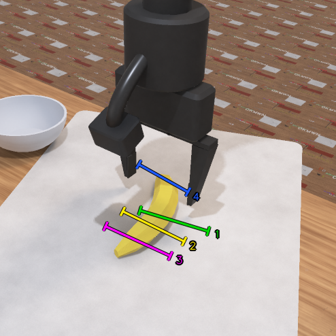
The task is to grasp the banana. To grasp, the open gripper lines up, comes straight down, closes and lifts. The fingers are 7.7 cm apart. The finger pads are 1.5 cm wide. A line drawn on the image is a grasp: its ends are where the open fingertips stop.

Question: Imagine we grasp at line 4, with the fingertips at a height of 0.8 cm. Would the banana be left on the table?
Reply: Yes
